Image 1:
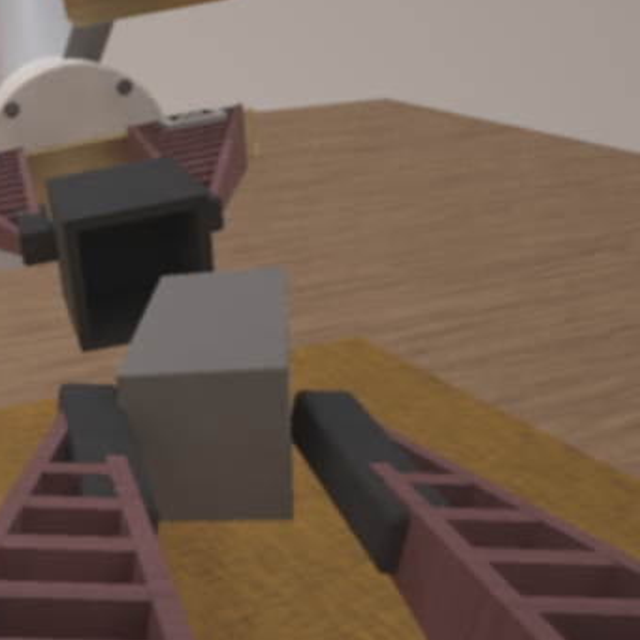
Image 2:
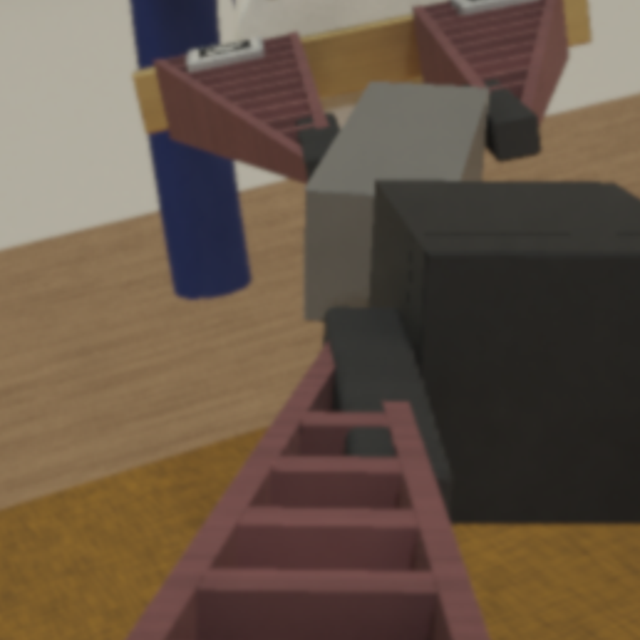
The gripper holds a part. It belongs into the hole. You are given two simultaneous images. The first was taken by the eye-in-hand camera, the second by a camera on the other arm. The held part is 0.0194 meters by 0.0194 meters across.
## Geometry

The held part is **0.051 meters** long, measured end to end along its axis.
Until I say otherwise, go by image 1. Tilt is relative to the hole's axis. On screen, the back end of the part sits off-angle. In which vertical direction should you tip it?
Down

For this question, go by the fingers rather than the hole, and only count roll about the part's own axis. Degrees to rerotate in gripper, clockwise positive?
+11°

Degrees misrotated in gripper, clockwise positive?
-11°

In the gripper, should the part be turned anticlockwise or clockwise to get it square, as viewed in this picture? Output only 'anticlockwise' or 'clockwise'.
clockwise

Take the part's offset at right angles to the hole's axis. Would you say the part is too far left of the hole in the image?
No

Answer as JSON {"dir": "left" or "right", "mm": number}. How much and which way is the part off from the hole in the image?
{"dir": "right", "mm": 9}

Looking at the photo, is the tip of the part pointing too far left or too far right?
It's pointing too far right.

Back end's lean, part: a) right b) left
b

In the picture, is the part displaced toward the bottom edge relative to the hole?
Yes
